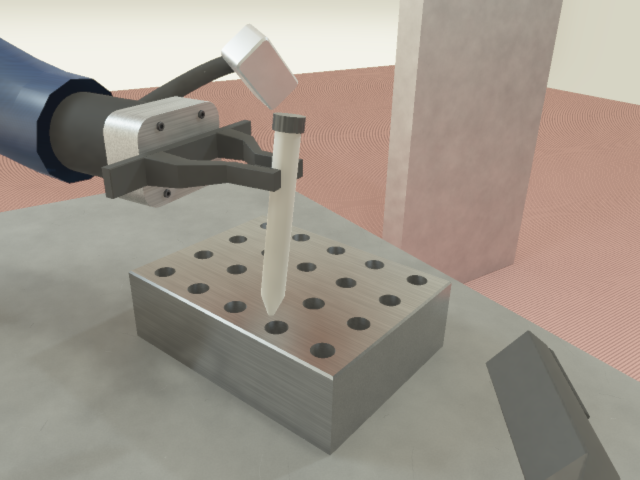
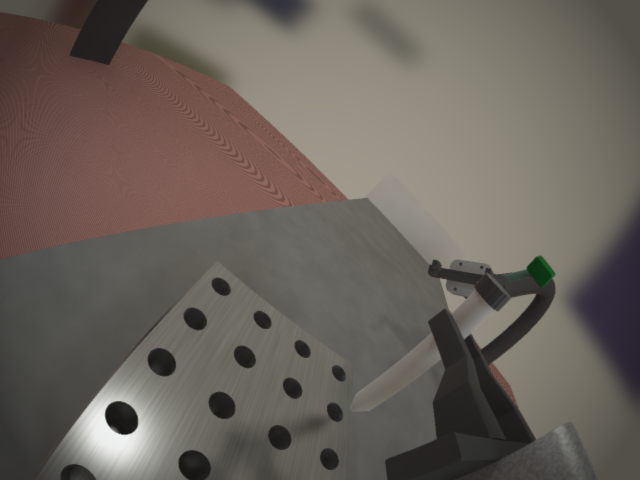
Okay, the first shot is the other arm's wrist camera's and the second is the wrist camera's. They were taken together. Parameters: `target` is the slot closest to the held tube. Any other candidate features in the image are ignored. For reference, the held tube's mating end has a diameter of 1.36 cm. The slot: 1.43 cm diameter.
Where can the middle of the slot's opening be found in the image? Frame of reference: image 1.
[276, 327]
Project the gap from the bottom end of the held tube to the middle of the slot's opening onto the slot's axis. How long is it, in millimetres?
10.8 mm
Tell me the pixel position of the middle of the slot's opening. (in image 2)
[335, 412]
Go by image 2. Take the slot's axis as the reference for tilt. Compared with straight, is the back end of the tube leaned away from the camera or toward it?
Toward the camera
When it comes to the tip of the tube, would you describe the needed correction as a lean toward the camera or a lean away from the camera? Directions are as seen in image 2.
Toward
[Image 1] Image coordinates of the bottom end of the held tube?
[270, 314]
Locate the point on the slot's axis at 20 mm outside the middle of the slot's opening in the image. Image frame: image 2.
[358, 401]
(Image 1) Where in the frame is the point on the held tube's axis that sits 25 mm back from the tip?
[274, 273]
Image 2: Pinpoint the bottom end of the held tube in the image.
[351, 409]
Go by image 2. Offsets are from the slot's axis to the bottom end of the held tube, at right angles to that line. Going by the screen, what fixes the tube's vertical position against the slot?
Bring it higher
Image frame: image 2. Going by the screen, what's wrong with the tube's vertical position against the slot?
It's low
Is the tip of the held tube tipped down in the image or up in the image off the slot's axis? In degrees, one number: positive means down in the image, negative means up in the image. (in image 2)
6
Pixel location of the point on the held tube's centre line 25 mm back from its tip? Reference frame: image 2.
[377, 391]
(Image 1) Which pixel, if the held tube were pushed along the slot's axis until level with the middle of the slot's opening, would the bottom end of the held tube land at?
[271, 330]
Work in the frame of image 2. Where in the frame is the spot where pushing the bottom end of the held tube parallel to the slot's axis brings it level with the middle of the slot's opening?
[339, 414]
